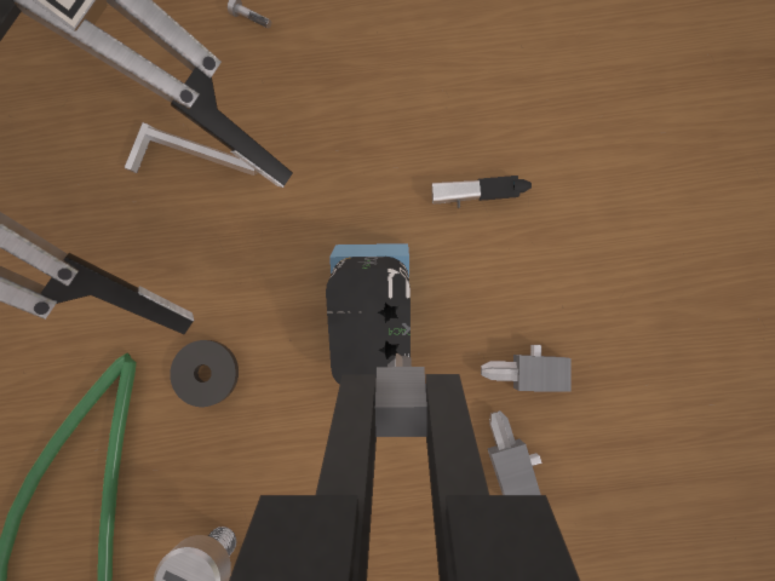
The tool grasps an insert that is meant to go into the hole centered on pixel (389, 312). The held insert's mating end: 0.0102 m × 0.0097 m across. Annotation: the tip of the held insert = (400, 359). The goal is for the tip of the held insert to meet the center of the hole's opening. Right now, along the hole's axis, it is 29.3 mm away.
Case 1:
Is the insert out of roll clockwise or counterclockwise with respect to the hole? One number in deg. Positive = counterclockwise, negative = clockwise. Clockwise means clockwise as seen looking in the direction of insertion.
0

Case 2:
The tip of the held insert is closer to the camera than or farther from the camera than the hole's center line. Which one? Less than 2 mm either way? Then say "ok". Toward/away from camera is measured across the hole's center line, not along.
farther

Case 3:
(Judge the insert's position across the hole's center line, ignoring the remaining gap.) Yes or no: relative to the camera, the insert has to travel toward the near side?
Yes

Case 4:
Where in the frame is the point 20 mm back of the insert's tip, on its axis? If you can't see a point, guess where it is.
(400, 383)

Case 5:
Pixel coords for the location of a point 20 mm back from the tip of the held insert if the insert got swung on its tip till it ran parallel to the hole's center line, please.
(400, 383)

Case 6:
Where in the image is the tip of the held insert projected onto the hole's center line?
(387, 339)

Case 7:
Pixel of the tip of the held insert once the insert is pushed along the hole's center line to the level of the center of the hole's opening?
(400, 330)
